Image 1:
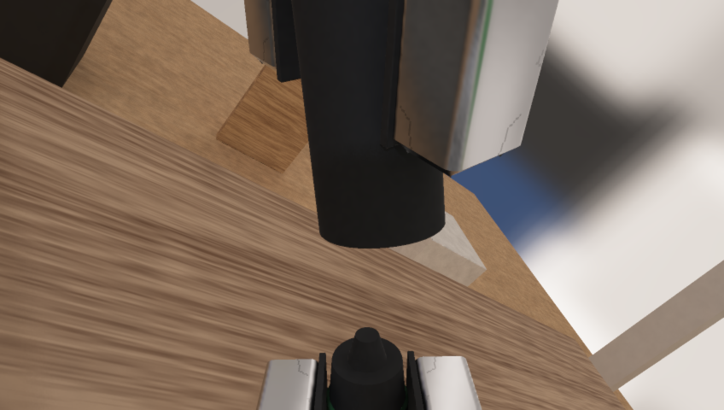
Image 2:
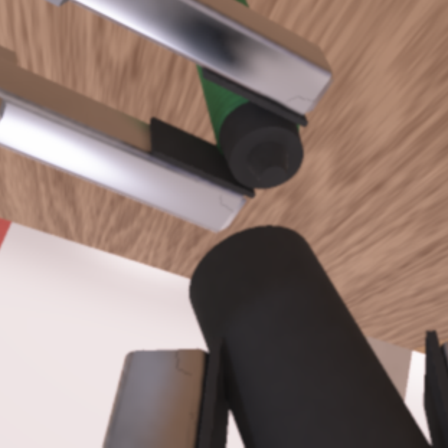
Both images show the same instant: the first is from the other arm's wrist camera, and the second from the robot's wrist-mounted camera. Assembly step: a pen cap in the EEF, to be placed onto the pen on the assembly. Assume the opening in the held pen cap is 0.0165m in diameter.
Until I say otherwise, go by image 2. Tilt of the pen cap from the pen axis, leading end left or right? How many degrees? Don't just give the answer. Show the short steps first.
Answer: Leading end at [251, 276]
20 mm back along its center line: [305, 388]
If it were straight, that would be at [282, 394]
The difference has a component of 24.1 px right
At about 8.4 px/mm, that's 24.1 / 8.4 = 2.9 mm
Its rear end leans asin(2.9 / 20) = 8° that way, so its leading end points left
=> left, 8 degrees
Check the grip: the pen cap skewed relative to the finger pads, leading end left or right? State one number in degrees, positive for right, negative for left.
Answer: -21
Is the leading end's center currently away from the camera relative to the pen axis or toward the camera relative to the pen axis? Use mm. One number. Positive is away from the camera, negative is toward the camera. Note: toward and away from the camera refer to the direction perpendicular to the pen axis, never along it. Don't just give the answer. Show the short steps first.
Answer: Image 2: leading end at [251, 276], pen at [273, 177]
Image 1: leading end at [382, 226], pen at [367, 334]
Let g be the gap along the axis, d the offset away from image 2's camera, and s the offset to the right in image 2
s ≈ -7.8 mm
In image 2 it looks 12.1 mm out along the axis: 0.62 g + 0.78 d + 0.04 s = 12.1
In image 1 it looks 2.3 mm across the axis (right is positive): 0.67 d - 0.74 s = 2.3
Solving: g = 26.5 mm, d = -5.2 mm
=> -5.2
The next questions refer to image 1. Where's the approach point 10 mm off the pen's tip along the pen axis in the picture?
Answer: [367, 289]
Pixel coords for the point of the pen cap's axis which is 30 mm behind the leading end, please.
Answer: [363, 10]
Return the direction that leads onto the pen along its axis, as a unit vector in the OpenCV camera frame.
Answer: [0.00, 0.93, 0.36]
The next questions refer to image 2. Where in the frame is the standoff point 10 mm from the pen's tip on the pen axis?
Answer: [286, 213]
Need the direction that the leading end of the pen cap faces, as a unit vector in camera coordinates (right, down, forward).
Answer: [-0.35, -0.48, 0.81]
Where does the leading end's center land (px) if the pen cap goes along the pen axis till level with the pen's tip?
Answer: [223, 167]
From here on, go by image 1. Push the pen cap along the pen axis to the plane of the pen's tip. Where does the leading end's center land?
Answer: [380, 369]
